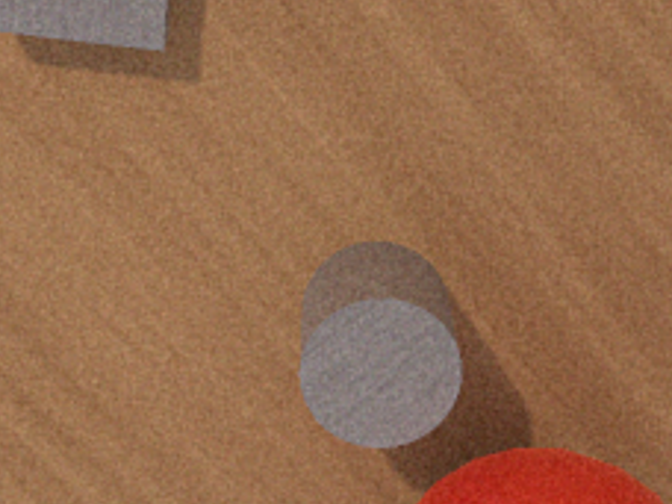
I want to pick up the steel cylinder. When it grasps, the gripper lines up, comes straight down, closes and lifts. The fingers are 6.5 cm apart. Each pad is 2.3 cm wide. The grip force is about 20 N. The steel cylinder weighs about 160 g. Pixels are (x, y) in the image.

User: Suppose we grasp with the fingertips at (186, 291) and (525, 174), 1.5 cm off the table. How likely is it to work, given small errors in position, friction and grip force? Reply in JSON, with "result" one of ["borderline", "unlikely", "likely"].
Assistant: {"result": "unlikely"}
